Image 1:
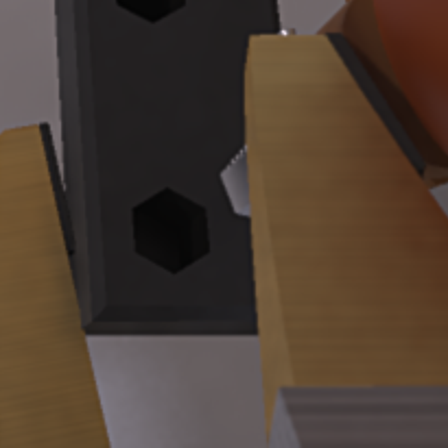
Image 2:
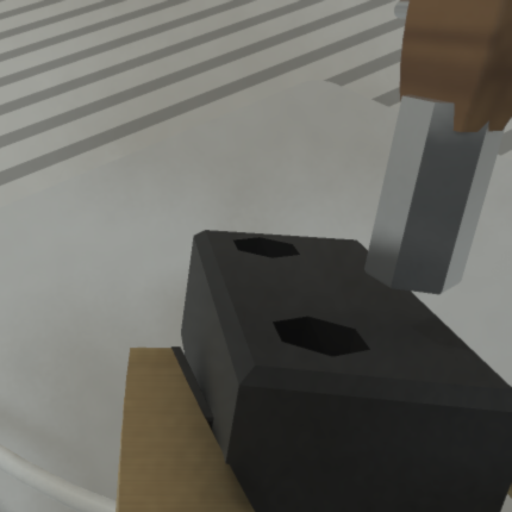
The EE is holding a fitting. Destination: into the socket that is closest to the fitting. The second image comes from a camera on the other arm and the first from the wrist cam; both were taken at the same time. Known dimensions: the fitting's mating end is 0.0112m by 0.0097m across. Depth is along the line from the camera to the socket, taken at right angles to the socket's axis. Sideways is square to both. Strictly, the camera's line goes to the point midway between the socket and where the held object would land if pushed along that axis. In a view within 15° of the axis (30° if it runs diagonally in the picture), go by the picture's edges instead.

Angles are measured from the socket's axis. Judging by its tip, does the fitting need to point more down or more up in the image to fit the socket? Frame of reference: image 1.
down
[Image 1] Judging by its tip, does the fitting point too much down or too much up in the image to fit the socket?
up
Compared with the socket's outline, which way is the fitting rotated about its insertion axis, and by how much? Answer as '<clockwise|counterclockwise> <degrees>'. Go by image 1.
counterclockwise 16.6
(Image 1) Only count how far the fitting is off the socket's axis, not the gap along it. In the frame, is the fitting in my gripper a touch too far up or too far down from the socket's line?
up
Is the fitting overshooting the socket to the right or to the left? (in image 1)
right
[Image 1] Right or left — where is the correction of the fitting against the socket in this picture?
Left
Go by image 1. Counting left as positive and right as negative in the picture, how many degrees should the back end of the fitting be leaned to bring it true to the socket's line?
-1.5°
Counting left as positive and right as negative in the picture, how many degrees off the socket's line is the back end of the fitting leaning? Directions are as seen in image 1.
1.5°
